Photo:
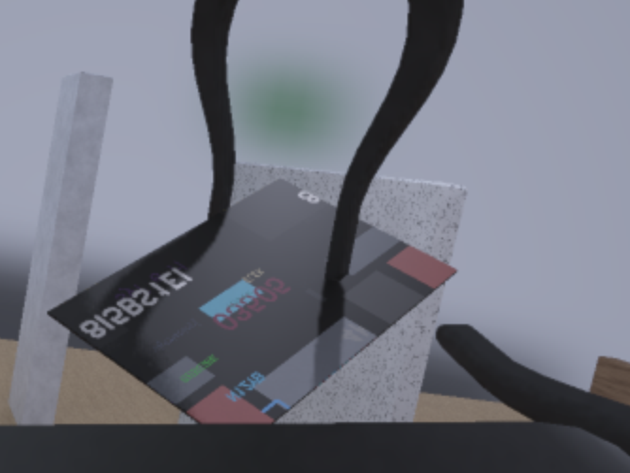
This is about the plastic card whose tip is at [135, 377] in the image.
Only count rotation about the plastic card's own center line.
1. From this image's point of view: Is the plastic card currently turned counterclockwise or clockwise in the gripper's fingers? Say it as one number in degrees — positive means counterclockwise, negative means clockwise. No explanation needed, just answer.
-18

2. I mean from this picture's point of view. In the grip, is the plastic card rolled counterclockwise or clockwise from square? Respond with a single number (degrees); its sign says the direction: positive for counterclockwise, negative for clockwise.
-18
